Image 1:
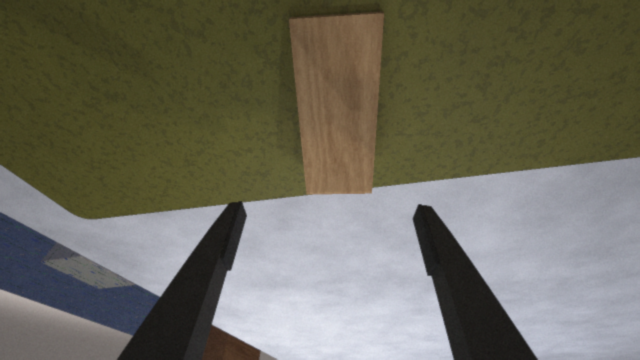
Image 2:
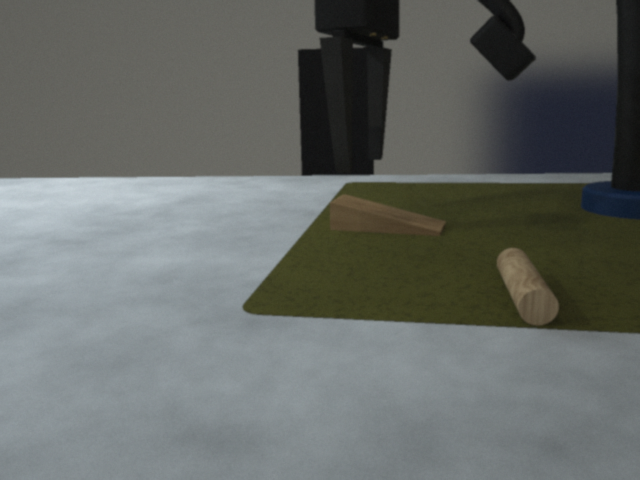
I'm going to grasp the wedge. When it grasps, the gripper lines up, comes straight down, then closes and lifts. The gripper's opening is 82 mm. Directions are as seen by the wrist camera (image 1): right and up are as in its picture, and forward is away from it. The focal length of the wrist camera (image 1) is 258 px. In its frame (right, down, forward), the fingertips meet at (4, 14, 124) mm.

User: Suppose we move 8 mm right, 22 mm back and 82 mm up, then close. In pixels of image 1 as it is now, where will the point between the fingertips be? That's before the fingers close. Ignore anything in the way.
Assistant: (351, 10)

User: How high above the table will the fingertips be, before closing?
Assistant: 7 mm

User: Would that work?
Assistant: No

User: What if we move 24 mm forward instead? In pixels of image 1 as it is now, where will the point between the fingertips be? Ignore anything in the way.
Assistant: (327, 204)

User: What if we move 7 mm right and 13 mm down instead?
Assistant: (342, 237)
